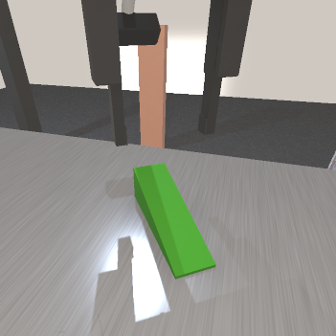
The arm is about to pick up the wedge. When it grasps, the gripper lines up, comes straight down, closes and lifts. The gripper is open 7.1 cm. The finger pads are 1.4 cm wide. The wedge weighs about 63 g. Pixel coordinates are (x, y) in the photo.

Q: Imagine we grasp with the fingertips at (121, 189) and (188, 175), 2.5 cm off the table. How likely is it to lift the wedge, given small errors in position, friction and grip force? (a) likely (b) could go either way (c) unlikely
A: a
